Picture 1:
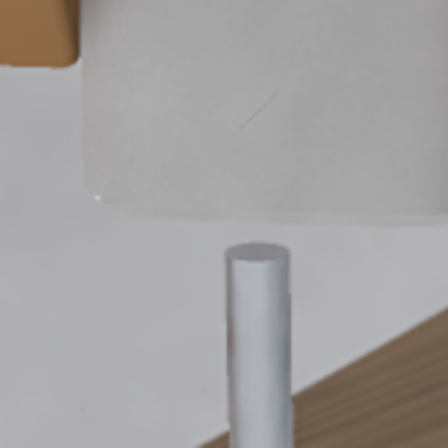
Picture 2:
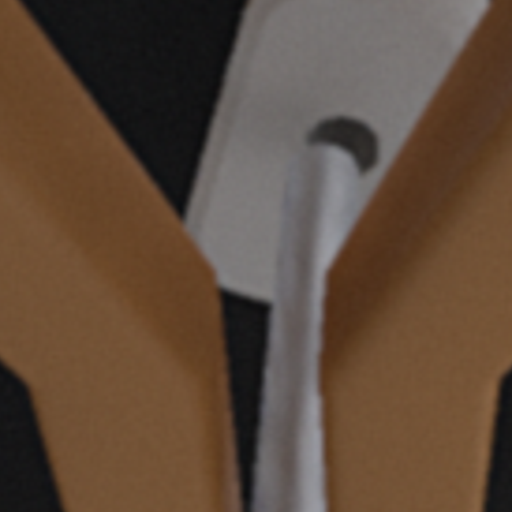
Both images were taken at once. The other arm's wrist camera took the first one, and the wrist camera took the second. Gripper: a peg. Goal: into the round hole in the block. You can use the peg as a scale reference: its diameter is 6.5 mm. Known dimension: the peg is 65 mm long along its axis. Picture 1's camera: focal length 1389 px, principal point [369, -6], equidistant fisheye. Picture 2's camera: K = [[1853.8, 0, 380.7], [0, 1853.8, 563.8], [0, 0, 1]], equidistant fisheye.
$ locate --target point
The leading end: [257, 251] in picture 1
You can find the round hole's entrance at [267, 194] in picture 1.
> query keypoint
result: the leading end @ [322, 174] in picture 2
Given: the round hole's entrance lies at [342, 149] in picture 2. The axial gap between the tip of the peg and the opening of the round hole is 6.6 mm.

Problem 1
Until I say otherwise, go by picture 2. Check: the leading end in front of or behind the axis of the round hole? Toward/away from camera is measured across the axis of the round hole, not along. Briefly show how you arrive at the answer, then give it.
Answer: Picture 2: leading end at [322, 174], round hole at [342, 149]
Picture 1: leading end at [257, 251], round hole at [267, 194]
Let g be the gap along the axis, d the offset away from picture 2's camera, and s the offset to the right in picture 2
s ≈ -1.4 mm
In picture 2 it looks 2.5 mm out along the axis: 0.55 g + 0.84 d + 0.01 s = 2.5
In picture 1 it looks 5.7 mm out along the axis: 0.95 g + 0.07 d + 0.31 s = 5.7
Solving: g = 6.6 mm, d = -1.3 mm
=> in front
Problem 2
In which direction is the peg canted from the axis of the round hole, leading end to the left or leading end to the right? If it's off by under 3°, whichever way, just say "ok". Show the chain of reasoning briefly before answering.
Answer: Leading end at [322, 174]
30 mm back along its center line: [305, 399]
If it were straight, that would be at [282, 387]
The difference has a component of 25.0 px to the right
At about 12.88 px/mm, that's 25.0 / 12.88 = 1.9 mm
Its rear end leans asin(1.9 / 30) = 4° that way, so its leading end points to the left
=> left
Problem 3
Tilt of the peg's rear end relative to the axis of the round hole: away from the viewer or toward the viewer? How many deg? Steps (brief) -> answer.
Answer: If it were straight, the peg would be seen about 34° from end-on
It's seen about 36° from end-on
Its rear end leans 36 - 34 = 2° away from the viewer, so its leading end points toward the viewer
=> away, 2°
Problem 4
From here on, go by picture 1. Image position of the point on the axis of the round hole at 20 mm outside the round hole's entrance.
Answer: [267, 379]
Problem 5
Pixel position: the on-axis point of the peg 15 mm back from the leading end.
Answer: [259, 390]
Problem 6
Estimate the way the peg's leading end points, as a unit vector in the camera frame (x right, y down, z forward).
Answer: [0.00, -0.99, -0.11]
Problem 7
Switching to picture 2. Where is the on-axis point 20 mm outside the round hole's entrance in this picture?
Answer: [319, 276]
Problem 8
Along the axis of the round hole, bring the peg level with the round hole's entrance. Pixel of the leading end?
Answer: [329, 135]
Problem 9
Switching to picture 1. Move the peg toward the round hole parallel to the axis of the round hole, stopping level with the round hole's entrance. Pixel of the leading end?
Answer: [257, 189]
